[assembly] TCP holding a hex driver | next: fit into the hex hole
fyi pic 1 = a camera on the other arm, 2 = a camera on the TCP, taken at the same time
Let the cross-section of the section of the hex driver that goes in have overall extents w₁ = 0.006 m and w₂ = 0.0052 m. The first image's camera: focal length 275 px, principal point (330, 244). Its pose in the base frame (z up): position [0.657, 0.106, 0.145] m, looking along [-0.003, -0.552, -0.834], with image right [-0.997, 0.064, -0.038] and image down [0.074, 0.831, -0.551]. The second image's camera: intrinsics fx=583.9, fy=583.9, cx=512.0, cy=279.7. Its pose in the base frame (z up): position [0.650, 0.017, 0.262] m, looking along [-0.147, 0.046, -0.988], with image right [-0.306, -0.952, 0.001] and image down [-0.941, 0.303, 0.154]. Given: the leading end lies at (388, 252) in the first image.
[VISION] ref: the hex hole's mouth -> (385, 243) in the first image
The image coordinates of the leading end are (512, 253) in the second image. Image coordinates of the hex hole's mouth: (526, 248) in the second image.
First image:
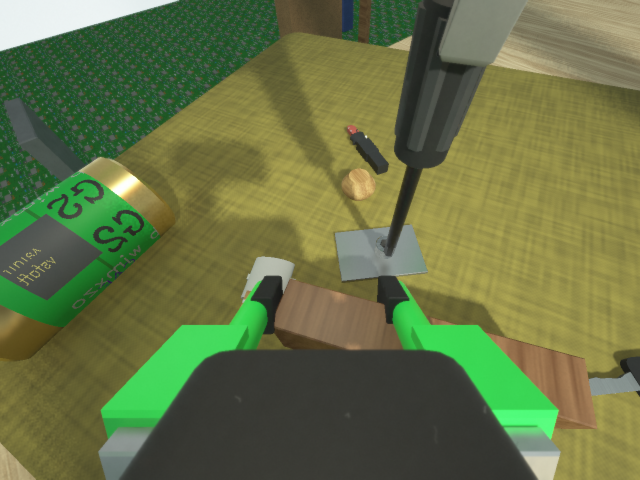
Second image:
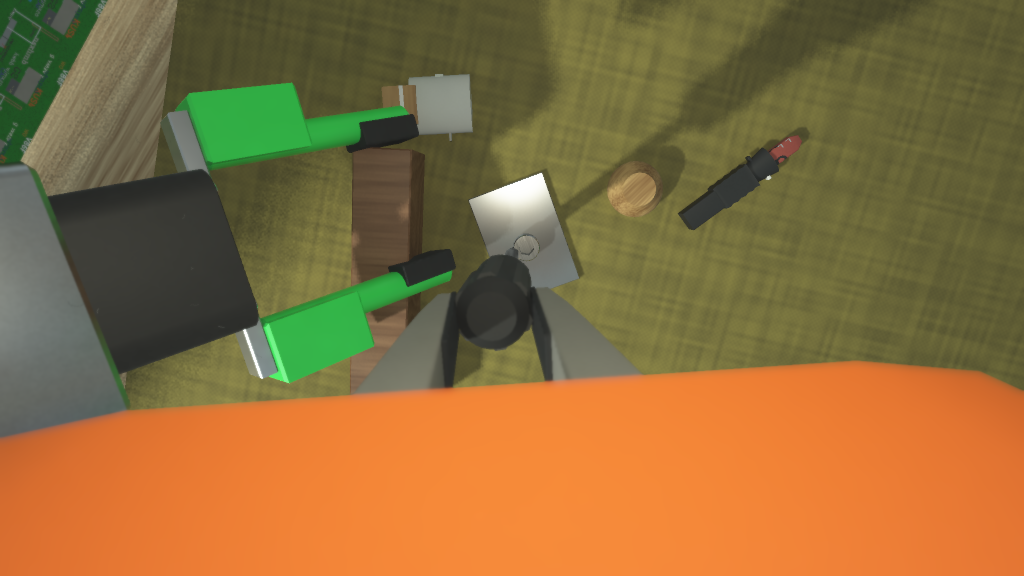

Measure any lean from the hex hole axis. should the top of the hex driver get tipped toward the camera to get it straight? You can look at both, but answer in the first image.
no
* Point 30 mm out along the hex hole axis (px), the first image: (393, 209)
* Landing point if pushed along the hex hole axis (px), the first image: (388, 252)
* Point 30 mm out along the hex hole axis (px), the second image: (528, 256)
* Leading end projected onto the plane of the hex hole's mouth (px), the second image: (512, 253)
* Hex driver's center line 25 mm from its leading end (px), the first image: (396, 227)
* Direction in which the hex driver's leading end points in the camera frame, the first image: [0.03, 0.51, 0.86]
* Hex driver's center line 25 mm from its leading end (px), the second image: (509, 261)
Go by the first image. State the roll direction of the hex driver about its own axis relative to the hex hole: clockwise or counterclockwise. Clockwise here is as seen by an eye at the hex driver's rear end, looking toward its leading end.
Clockwise
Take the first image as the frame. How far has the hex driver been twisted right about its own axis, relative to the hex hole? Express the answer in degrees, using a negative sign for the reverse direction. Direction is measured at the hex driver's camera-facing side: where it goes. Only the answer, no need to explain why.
-17
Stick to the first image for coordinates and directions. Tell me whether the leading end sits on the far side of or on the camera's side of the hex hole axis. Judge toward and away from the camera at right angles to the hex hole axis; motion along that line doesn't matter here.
Camera's side
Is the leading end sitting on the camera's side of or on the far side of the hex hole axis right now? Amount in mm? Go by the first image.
5.9 mm to the camera's side
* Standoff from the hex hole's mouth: 0.3 mm
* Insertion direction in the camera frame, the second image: [0.00, -0.15, 0.99]
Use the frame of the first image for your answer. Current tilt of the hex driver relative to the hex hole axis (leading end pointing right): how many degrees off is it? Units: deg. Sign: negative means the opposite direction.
-1
